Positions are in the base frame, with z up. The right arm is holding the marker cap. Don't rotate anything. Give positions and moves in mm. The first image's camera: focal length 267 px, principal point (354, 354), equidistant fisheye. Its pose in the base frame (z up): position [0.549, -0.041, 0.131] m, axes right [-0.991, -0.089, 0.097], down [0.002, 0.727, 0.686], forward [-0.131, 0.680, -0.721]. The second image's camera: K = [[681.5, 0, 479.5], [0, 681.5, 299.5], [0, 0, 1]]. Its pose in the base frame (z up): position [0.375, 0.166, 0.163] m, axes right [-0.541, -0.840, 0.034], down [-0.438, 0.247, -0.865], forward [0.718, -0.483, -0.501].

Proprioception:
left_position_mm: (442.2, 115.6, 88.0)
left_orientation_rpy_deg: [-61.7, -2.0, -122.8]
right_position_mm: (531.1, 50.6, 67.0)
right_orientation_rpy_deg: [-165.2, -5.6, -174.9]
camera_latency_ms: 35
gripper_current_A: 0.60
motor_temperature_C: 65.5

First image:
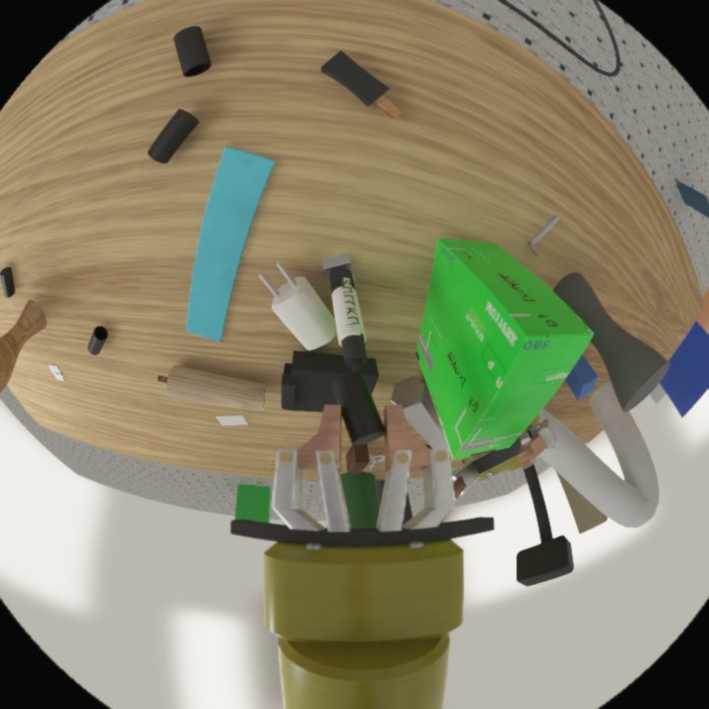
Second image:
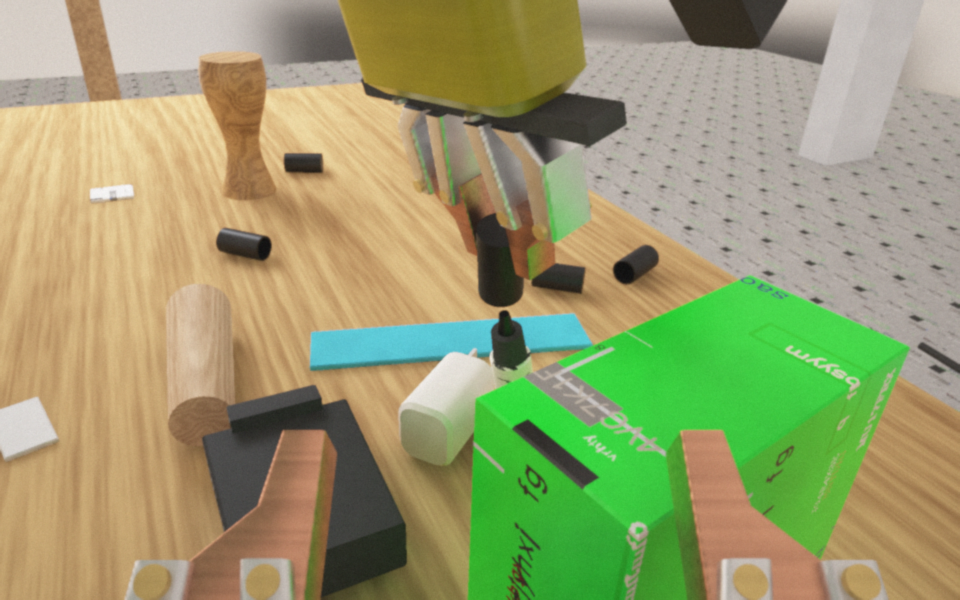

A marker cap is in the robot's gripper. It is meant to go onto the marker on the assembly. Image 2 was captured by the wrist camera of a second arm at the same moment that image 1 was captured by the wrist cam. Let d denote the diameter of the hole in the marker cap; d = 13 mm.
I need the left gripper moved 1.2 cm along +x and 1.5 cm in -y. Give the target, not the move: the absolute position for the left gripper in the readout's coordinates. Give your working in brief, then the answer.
Now at (442.2, 115.6, 88.0)
Move by (12.0, -15.0, 0.0)
x: 442.2 + 12.0 = 454.2
y: 115.6 - 15.0 = 100.6
z: 88.0 + 0.0 = 88.0
=> (454.2, 100.6, 88.0)

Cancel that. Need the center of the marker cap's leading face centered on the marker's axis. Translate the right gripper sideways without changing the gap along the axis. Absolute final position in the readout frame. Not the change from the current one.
(524.8, 54.0, 65.6)
